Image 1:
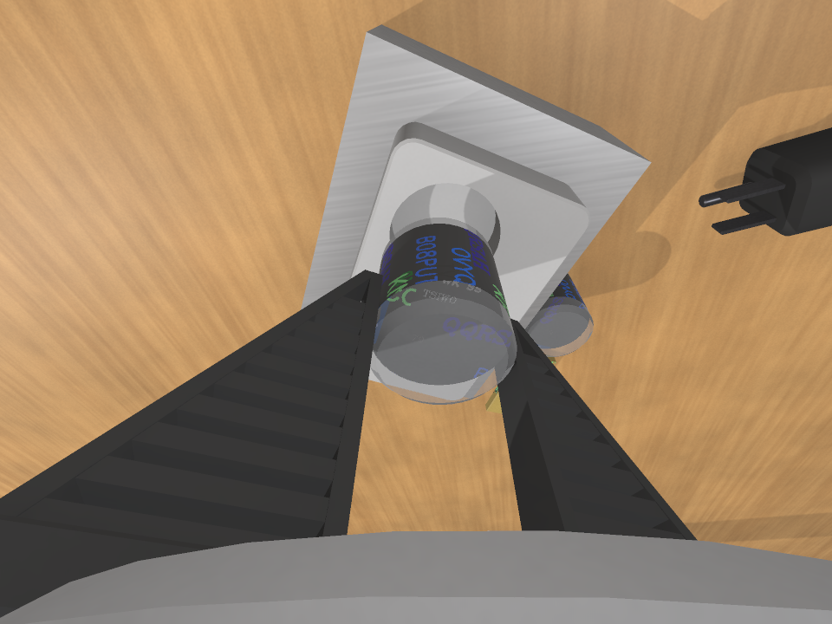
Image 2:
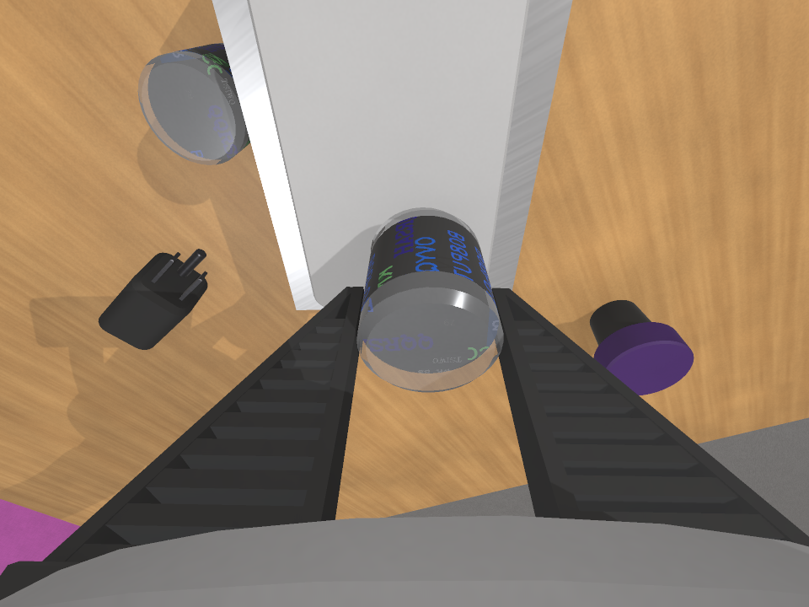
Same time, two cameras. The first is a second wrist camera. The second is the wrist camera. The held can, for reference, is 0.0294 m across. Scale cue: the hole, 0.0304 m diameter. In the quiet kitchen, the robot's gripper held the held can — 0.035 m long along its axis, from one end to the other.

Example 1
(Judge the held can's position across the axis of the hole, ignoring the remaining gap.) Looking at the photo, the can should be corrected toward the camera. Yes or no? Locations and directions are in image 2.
No
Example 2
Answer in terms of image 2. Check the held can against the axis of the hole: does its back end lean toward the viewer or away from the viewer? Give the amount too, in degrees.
0°
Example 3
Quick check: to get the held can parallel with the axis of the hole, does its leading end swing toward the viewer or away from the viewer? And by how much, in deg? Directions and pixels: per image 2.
0°
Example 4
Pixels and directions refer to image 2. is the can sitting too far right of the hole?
yes
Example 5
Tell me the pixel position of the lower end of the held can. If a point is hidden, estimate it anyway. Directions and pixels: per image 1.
(436, 265)
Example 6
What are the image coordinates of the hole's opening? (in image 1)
(444, 237)
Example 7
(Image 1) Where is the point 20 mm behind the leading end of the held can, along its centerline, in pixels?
(439, 313)
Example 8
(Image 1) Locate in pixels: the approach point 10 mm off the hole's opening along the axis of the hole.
(446, 256)
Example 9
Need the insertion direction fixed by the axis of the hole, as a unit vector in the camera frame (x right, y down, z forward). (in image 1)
[0.02, -0.63, 0.77]
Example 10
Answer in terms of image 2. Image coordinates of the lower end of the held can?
(425, 256)
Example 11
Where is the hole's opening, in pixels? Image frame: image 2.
(421, 255)
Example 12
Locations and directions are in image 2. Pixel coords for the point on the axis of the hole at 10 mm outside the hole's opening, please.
(422, 274)
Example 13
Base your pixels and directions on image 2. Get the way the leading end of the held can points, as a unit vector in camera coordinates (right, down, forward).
[0.02, -0.63, 0.77]
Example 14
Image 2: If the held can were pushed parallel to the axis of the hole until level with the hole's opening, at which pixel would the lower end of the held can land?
(424, 242)
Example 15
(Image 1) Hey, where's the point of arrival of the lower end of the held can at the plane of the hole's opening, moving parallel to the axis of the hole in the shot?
(436, 250)
